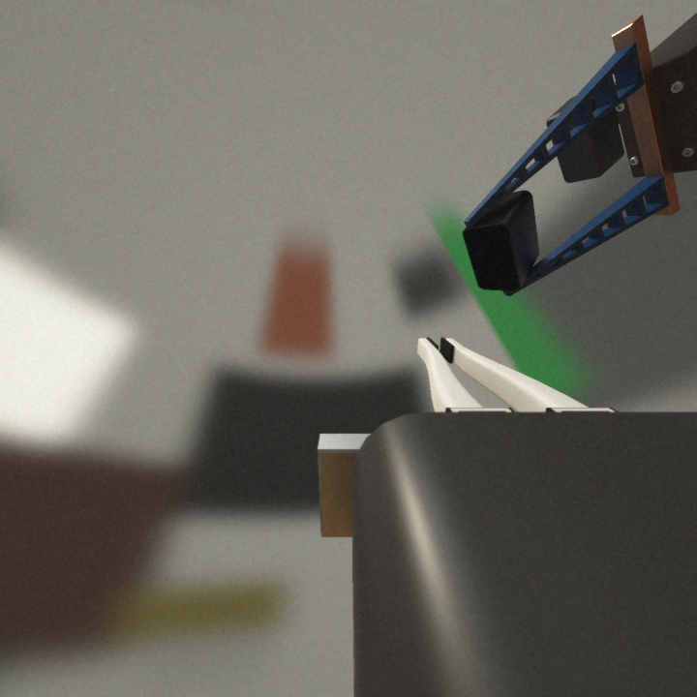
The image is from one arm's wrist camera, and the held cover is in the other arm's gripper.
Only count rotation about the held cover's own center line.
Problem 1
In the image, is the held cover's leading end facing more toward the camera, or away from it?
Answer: toward
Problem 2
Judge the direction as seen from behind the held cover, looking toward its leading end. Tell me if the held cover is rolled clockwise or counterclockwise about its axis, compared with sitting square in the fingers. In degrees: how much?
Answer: 14 degrees counterclockwise
